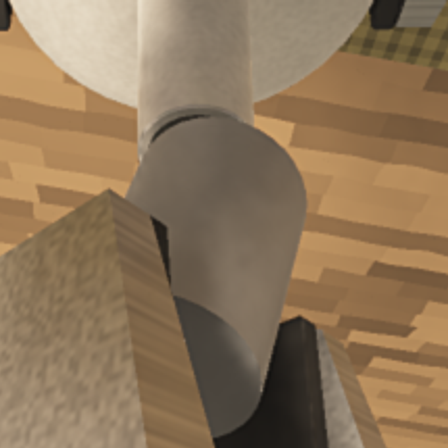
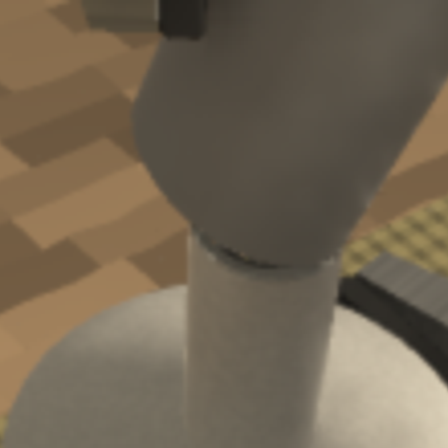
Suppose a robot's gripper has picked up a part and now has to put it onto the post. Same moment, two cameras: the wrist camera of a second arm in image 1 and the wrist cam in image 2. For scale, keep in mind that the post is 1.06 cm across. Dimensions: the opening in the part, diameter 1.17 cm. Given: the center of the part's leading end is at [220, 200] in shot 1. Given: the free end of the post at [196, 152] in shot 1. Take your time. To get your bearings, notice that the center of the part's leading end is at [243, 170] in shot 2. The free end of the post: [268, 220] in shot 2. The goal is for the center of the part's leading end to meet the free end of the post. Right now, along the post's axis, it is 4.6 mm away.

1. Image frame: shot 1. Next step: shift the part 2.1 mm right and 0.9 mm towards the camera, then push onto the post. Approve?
No. That move goes the wrong way. Swing the part's rear end 13.3 degrees right and 16.7 degrees away from the camera, pivoting on its leading end. Shift the part 2.1 mm left and 0.9 mm towards the camera. Then push it straight on.
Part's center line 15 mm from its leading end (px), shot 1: [180, 314]
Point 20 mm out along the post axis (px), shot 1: [199, 350]
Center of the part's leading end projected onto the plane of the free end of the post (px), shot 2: [239, 230]
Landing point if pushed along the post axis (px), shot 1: [219, 158]
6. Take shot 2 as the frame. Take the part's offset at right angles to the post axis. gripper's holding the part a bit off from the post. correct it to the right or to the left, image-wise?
to the right
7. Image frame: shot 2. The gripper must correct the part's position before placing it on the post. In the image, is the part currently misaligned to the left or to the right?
To the left
